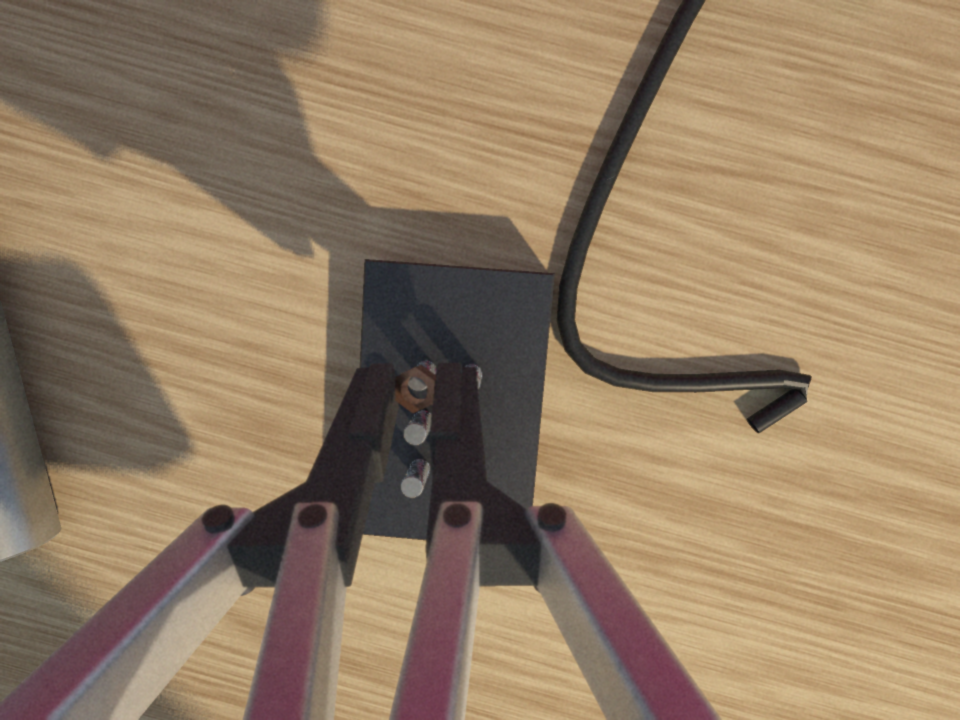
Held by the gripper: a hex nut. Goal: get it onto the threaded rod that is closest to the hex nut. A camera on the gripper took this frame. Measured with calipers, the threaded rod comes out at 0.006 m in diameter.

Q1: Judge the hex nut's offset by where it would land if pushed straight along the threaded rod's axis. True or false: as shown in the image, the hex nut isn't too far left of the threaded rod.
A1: True

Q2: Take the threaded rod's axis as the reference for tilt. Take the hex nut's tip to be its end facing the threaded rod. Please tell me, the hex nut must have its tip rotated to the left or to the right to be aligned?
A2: To the left.

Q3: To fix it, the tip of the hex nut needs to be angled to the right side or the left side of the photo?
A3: It needs to be angled to the left side.

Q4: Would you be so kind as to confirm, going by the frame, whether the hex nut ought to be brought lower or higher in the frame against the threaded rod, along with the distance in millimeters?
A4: Higher, 0.9 mm
